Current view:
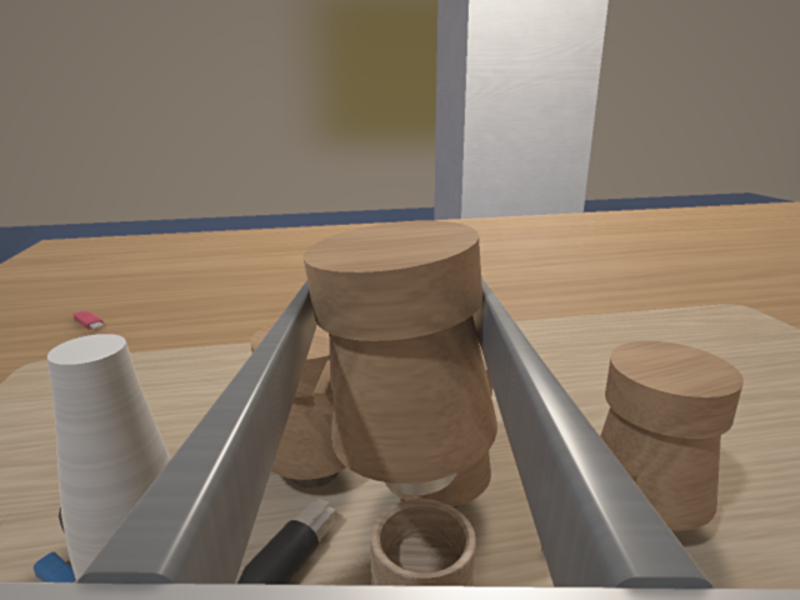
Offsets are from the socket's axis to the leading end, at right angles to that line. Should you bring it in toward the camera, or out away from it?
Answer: Out away from it
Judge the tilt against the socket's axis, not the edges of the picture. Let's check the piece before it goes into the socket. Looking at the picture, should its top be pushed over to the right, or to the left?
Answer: Right
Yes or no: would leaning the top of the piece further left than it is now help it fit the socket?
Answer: no
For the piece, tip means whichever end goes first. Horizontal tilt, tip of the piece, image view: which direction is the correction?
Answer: Left
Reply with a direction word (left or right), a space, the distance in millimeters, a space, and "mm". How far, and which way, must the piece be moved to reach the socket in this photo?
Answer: right 1.4 mm
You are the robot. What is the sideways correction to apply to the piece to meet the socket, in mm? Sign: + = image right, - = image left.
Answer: +1.4 mm
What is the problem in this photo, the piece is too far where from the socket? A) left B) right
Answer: A
